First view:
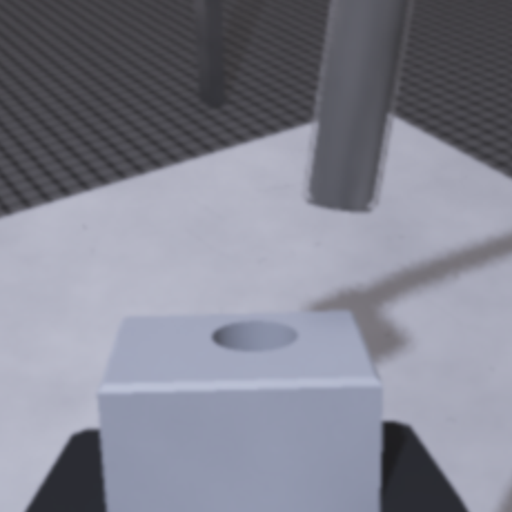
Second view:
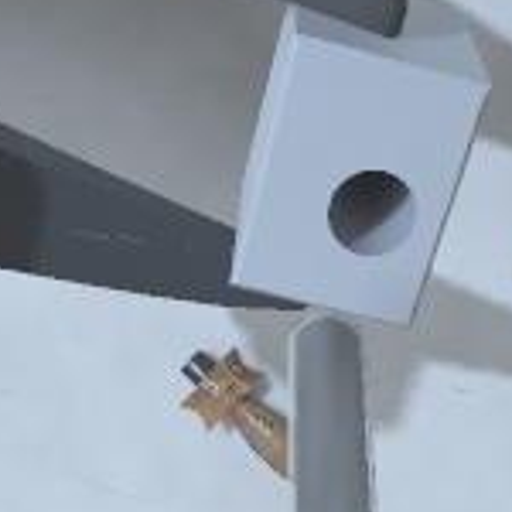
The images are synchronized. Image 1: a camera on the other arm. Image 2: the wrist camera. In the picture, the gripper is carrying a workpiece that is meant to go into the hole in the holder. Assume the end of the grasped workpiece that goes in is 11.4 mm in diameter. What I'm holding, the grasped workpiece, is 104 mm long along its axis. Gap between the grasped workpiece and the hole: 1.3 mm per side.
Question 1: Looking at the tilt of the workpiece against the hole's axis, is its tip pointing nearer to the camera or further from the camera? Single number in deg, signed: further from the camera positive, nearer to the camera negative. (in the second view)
-9
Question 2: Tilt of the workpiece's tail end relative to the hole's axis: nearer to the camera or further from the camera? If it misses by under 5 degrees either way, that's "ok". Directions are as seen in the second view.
Further
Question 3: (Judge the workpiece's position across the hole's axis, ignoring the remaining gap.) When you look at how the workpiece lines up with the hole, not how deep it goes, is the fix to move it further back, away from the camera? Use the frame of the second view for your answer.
No
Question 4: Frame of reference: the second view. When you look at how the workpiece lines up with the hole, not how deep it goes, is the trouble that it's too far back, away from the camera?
Yes
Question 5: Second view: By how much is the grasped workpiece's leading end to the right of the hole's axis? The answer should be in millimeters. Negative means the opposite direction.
-8.2
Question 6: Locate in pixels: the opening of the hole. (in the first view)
[254, 335]
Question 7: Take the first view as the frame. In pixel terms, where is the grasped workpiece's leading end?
[338, 205]
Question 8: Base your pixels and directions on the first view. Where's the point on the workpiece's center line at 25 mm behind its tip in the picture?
[367, 31]
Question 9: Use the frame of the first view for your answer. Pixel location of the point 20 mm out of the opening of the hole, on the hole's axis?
[252, 214]
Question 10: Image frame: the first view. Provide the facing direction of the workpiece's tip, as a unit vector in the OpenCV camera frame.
[-0.12, 0.95, 0.28]
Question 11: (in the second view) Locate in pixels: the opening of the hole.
[372, 214]
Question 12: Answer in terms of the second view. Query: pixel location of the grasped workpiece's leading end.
[326, 339]
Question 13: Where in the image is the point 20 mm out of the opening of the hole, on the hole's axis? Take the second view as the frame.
[377, 261]
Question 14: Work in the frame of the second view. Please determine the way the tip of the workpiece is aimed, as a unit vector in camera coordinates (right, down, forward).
[0.01, -0.68, 0.73]
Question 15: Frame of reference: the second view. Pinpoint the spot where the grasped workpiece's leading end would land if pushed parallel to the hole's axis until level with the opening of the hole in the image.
[325, 282]
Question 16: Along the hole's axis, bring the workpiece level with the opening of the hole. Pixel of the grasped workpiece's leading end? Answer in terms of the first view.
[337, 342]
